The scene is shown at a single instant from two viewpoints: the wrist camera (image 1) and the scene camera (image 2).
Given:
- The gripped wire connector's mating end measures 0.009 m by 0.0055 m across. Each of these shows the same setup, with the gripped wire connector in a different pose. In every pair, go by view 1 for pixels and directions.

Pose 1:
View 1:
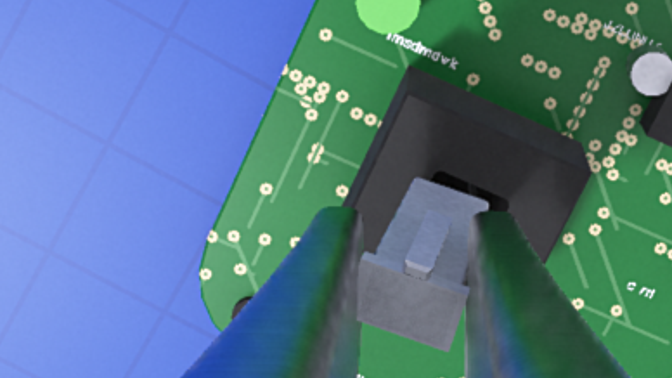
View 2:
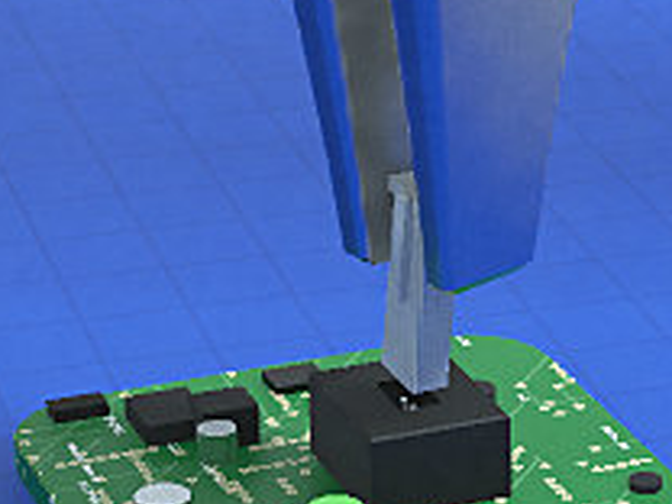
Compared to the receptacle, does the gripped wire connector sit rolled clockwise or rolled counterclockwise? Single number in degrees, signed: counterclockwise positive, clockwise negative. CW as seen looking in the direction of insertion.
+8

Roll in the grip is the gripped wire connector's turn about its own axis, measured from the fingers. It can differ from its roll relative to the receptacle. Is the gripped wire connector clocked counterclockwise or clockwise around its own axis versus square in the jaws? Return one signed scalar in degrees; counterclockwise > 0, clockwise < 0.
-15

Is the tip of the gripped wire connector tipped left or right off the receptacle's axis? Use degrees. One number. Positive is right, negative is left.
+8
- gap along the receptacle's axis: 3.6 mm

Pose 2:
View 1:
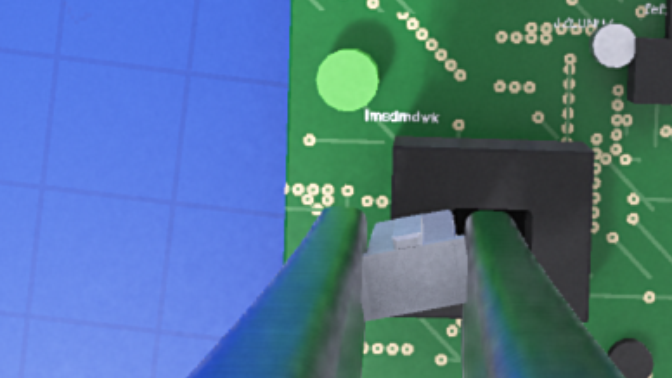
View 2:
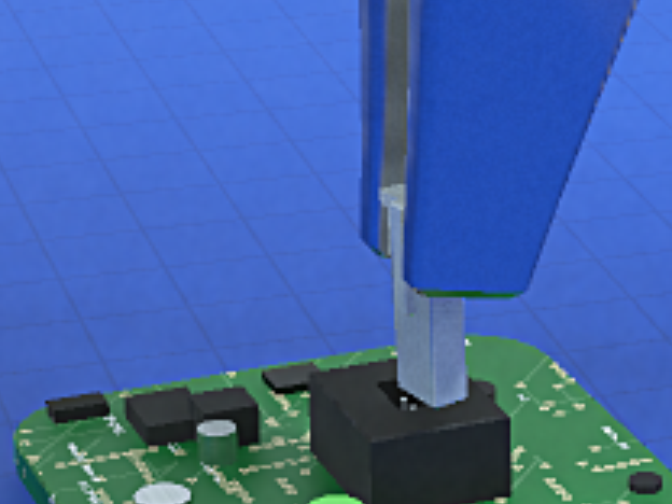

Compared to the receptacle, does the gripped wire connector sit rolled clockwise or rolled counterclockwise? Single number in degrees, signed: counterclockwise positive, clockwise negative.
+12

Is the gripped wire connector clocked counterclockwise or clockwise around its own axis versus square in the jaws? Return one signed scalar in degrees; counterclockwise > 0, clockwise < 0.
+12

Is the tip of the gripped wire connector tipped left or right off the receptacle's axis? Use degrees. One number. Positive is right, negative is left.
0
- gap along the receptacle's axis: 3.7 mm
